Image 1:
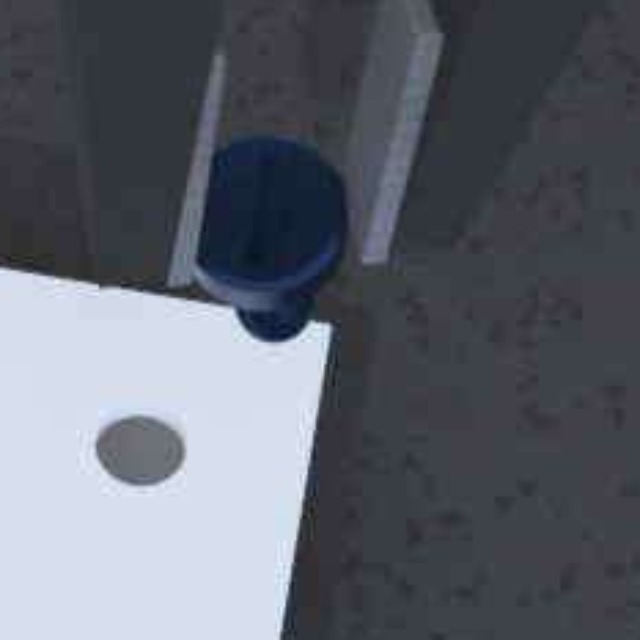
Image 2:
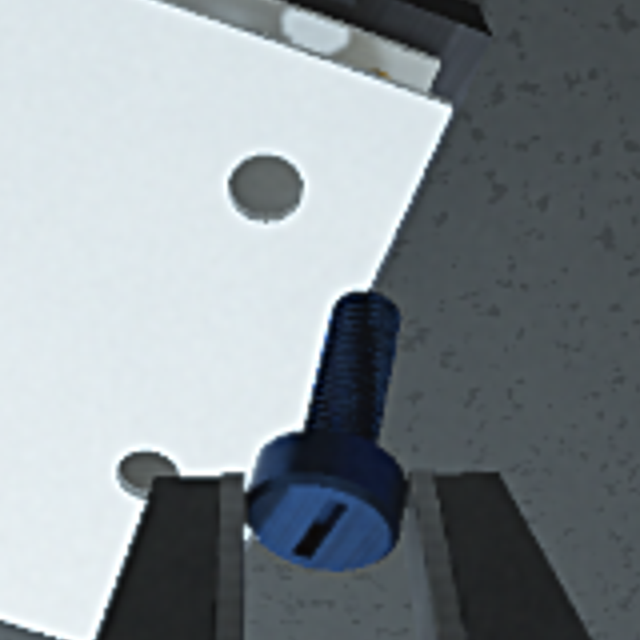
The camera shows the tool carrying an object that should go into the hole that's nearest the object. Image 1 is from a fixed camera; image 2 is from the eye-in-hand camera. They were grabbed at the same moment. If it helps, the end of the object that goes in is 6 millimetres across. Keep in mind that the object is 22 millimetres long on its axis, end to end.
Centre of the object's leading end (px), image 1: (275, 307)
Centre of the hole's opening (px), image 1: (140, 445)
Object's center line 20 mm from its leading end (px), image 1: (263, 220)
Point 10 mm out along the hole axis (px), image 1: (146, 385)
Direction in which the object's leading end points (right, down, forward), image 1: [0.16, 0.26, 0.95]
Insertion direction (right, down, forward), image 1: [0.02, 0.49, 0.87]
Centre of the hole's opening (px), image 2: (265, 188)
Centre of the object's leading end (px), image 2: (366, 314)
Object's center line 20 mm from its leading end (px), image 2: (325, 504)
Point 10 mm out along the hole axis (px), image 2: (261, 236)
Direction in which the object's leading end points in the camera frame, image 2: [0.21, -0.63, 0.75]
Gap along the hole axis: 21 mm
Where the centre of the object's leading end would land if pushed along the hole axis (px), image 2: (357, 200)
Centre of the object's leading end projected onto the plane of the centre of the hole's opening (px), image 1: (252, 442)

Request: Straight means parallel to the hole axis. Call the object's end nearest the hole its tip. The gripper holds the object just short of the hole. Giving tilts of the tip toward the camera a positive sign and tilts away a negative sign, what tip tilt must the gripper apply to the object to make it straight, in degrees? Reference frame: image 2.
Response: -13°

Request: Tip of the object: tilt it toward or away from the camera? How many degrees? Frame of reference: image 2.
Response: Away, 13°

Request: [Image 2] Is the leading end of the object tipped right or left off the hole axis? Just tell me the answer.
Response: Right

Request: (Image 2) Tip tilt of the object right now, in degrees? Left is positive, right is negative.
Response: -10°

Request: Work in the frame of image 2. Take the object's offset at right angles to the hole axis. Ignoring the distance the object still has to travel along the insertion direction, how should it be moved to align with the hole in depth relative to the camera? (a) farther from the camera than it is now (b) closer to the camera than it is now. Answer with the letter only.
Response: b

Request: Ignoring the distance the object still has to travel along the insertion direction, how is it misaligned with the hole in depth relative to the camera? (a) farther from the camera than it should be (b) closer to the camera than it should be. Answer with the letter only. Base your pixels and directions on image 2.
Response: a

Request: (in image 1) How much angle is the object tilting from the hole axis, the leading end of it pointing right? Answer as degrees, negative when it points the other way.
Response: +6

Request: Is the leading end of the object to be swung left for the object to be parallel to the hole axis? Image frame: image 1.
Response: Yes
